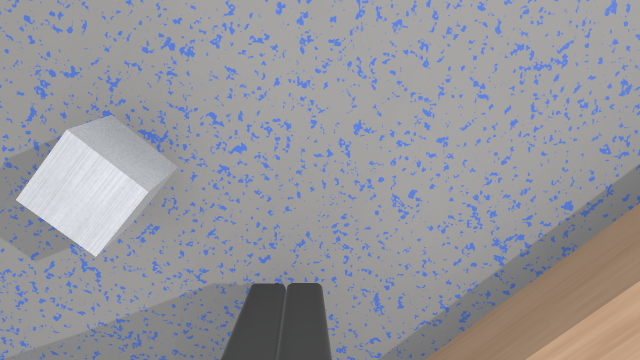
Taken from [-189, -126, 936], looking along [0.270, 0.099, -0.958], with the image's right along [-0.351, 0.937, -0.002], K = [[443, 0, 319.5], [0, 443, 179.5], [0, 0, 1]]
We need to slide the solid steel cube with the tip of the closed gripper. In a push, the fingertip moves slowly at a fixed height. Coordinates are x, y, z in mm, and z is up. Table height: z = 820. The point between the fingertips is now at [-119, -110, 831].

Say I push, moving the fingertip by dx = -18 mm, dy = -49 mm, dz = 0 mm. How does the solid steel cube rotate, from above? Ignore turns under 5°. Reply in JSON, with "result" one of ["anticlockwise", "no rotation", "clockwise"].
{"result": "no rotation"}
